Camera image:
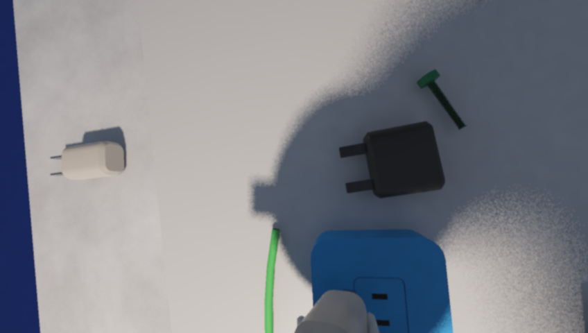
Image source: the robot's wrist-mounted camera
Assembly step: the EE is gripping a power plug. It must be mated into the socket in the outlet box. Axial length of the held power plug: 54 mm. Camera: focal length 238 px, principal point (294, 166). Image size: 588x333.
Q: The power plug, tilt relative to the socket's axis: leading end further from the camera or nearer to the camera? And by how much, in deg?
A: further, 8 deg

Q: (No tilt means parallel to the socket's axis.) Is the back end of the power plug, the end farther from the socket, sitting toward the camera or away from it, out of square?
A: Toward the camera

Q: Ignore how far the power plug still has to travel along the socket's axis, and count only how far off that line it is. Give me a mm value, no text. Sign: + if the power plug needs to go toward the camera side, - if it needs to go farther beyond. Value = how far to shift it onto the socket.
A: -7

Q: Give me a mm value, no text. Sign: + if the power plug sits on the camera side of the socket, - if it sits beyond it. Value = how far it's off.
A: 7
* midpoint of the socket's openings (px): (380, 309)
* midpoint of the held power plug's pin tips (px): (350, 304)
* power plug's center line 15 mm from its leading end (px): (345, 316)
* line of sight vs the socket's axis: 26 deg
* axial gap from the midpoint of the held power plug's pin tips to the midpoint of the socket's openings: 5 mm
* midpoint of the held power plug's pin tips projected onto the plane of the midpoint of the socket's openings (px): (350, 300)
